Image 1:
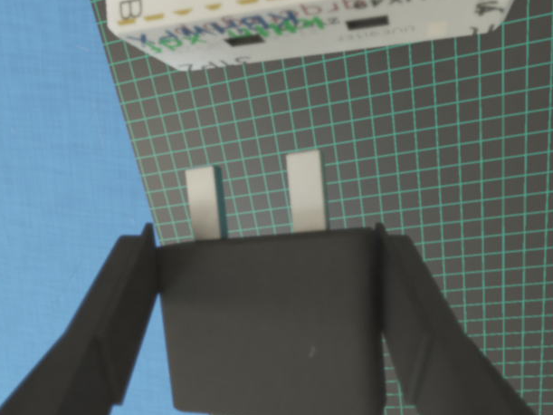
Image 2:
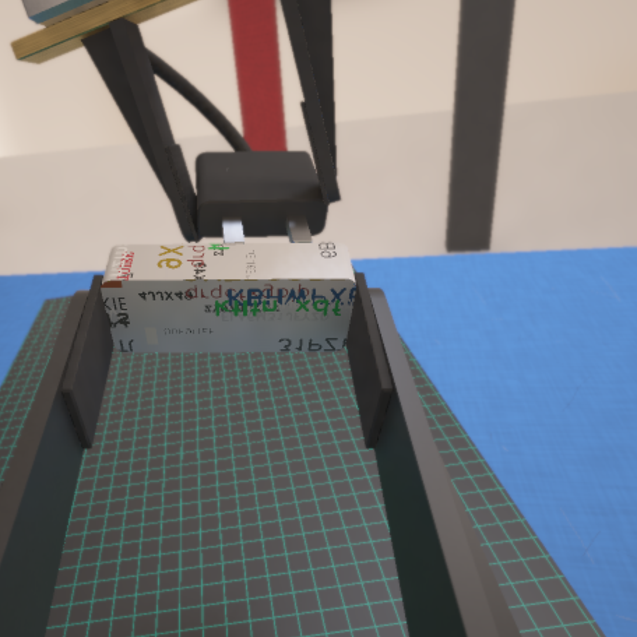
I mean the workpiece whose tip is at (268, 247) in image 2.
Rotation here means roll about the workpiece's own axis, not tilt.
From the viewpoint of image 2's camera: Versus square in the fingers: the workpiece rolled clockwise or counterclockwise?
clockwise

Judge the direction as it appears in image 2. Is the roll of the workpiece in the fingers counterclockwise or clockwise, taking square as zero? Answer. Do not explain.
clockwise
